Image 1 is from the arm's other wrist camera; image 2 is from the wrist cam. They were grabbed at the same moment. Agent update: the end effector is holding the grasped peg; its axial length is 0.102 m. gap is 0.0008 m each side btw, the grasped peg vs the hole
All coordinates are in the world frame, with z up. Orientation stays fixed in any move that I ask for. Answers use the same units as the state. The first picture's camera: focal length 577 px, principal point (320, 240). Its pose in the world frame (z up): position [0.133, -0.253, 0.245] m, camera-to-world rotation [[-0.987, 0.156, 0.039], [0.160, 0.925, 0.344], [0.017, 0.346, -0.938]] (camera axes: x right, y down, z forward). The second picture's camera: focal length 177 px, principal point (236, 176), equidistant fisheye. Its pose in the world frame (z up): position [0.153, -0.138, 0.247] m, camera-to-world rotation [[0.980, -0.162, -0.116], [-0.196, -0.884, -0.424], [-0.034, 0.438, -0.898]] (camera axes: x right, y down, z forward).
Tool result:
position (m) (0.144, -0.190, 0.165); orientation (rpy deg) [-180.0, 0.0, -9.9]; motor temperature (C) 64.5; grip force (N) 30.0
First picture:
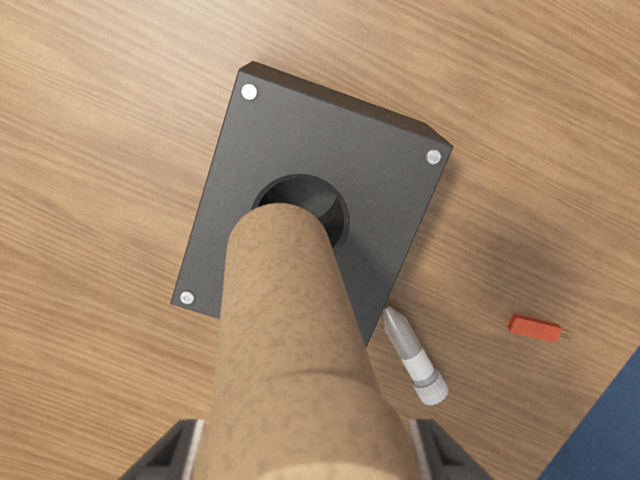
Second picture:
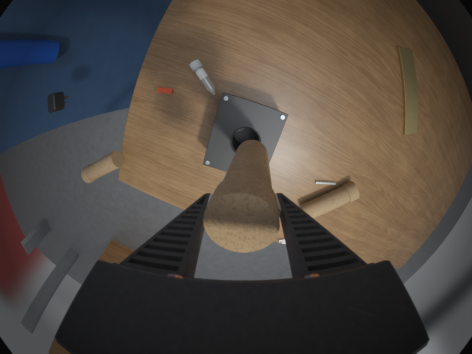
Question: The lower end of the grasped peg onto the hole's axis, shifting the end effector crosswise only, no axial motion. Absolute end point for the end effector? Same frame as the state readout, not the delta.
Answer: (0.139, -0.186, 0.165)
